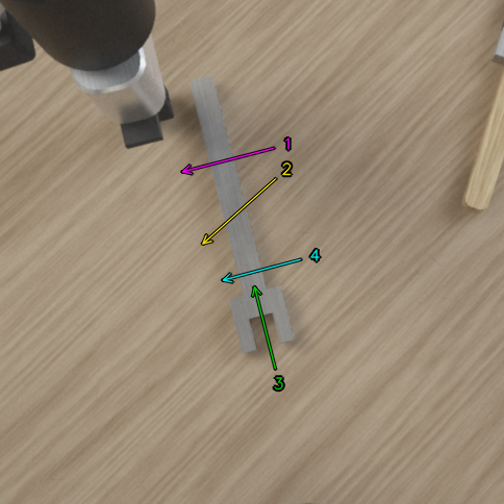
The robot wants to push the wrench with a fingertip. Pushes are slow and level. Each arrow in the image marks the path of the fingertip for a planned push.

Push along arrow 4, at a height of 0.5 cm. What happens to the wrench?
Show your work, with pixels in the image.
The push goes from (300, 259) to (223, 280).
In the image, it goes mostly left.
The center of mass is at (237, 221).
The push's line passes below the center of mass.
Pushing left, below the center of mass, turns it clockwise.
Answer: It slides, and turns clockwise by about 20° (seen from above).
